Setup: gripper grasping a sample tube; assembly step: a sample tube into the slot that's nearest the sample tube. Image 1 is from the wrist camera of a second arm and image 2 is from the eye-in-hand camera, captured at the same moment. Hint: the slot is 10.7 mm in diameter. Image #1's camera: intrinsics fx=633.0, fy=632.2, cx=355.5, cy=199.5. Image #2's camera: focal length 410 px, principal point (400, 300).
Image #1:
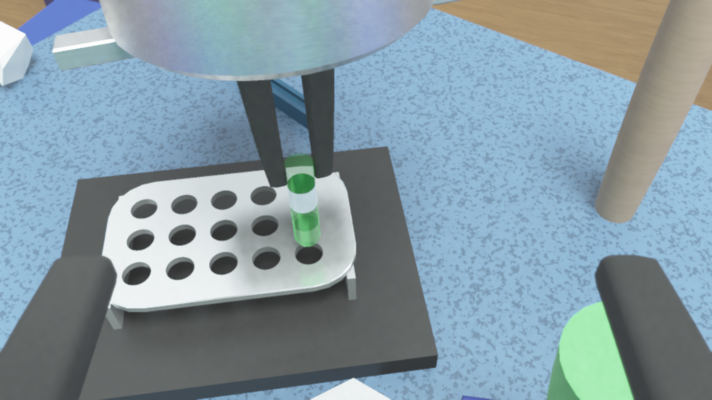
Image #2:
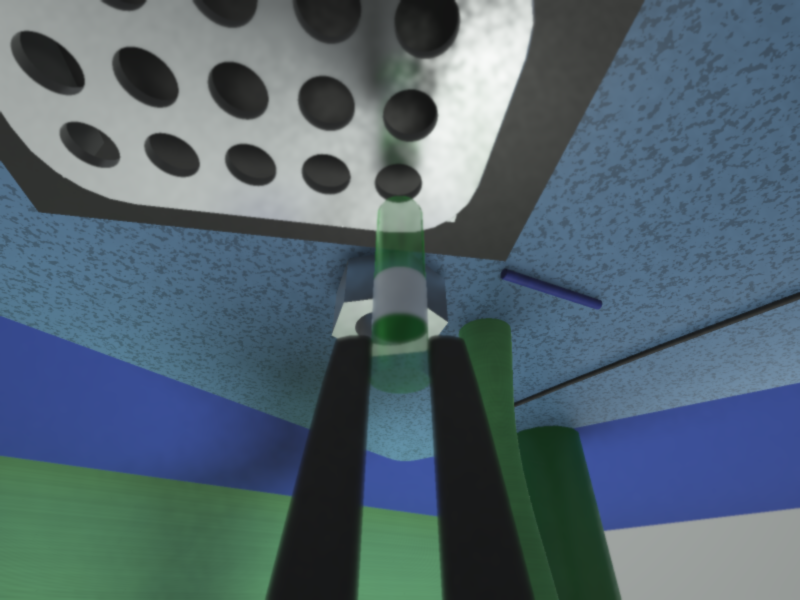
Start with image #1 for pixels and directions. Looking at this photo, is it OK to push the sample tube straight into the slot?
Yes. It's lined up and straight, so slide it straight in.
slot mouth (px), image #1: (308, 253)
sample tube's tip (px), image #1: (307, 237)
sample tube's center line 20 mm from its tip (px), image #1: (303, 201)
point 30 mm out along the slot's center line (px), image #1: (302, 200)
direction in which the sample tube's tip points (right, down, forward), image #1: [0.02, 0.66, 0.75]
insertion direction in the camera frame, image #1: [0.02, 0.66, 0.75]
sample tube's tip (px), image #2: (399, 211)
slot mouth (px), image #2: (398, 184)
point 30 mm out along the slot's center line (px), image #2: (397, 290)
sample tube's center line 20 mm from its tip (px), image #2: (399, 287)
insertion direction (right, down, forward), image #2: [0.00, -0.81, 0.59]
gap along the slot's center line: 9.3 mm
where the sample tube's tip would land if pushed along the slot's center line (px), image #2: (400, 183)
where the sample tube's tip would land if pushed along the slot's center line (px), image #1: (309, 252)

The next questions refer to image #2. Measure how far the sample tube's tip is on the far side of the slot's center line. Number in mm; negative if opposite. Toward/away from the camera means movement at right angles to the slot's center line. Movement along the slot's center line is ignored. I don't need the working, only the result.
-0.1

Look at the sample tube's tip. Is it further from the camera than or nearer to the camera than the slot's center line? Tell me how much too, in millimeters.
0.1 mm nearer
